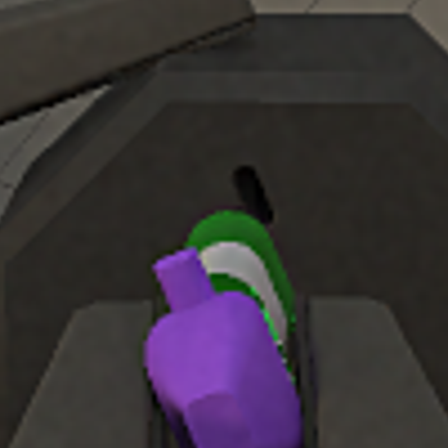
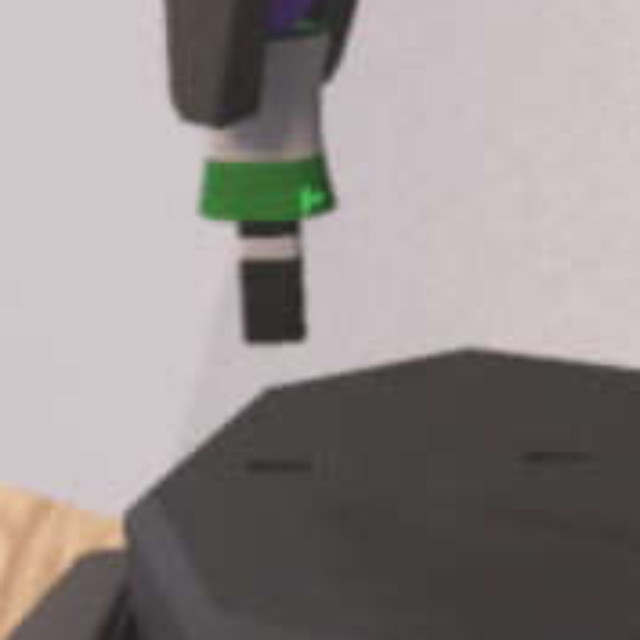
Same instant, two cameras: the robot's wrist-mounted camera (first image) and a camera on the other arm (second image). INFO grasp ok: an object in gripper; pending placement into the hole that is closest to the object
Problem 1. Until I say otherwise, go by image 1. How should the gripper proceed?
It's lined up and straight, so guide it straight in.
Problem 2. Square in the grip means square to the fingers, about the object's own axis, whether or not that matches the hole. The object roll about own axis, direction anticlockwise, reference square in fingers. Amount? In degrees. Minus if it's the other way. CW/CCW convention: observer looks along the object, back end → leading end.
22
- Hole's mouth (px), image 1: (254, 198)
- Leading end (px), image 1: (248, 236)
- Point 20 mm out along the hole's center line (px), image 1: (243, 270)
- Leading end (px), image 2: (274, 340)
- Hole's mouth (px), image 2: (282, 464)
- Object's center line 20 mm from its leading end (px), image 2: (262, 111)
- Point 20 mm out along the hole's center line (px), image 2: (270, 244)
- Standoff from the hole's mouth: 11.4 mm
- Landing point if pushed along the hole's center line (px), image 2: (281, 464)
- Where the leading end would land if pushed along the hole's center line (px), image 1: (254, 197)
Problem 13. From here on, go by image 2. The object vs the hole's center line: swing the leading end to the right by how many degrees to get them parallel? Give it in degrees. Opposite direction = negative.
0
